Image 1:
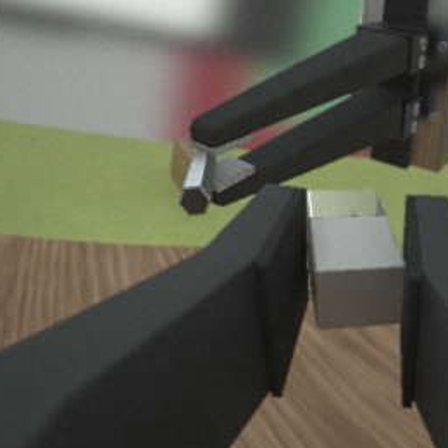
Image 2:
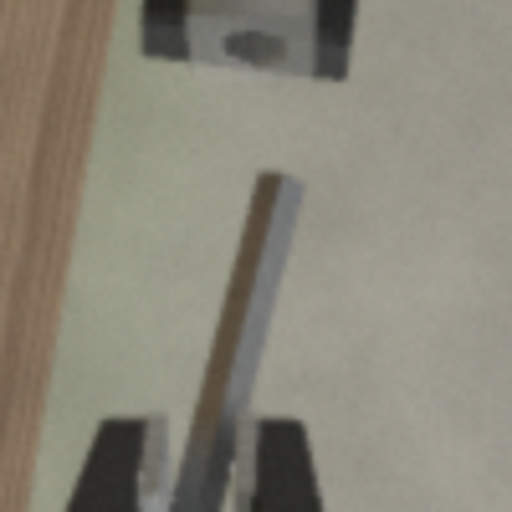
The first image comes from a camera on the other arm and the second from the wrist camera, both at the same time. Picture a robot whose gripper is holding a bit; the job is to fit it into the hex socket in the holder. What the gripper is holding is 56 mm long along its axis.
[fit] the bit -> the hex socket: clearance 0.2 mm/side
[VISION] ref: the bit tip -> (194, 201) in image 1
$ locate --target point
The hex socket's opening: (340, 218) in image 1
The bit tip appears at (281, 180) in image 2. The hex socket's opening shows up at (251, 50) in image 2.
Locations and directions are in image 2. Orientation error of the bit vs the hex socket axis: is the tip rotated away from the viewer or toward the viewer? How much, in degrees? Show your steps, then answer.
If it were straight, the bit would be seen about 64° from end-on
It's seen about 71° from end-on
Its back end leans 71 - 64 = 7° away from the viewer, so its tip points toward the viewer
Answer: toward, 7°
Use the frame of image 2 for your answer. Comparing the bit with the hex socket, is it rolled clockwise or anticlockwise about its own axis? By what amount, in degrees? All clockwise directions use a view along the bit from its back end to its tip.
clockwise, 6°
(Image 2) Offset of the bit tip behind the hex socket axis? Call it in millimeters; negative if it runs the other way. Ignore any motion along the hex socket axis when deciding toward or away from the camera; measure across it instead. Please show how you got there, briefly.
Image 2: tip at (281, 180), hex socket at (251, 50)
Image 1: tip at (194, 201), hex socket at (340, 218)
Let g be the gap along the axis, d the offset away from image 2's camera, and s the offset to the right in image 2
s ≈ 3.5 mm
In image 2 it looks 15.8 mm out along the axis: 0.86 g + 0.51 d - 0.01 s = 15.8
In image 1 it looks -27.9 mm across the axis (right is positive): -0.98 d + 0.19 s = -27.9
Solving: g = 1.1 mm, d = 29.1 mm
Answer: +29.1
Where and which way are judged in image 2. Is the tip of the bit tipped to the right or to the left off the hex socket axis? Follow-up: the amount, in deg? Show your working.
Tip at (281, 180)
30 mm back along its center line: (219, 417)
If it were straight, that would be at (280, 417)
The difference has a component of 61.8 px to the left
At about 8.7 px/mm, that's 61.8 / 8.7 = 7.1 mm
Its back end leans asin(7.1 / 30) = 14° that way, so its tip points to the right
Answer: right, 14°
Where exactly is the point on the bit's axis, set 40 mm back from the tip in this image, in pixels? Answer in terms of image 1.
(205, 157)
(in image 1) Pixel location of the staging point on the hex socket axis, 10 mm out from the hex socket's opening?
(335, 193)
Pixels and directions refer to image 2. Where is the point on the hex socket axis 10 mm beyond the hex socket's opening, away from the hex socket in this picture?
(250, 134)
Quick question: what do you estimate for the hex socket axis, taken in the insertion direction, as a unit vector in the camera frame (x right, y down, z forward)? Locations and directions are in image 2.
[0.00, -0.89, 0.46]
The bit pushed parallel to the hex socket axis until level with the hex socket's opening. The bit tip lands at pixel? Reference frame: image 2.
(281, 172)
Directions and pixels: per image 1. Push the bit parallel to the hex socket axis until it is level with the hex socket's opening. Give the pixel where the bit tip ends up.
(193, 204)
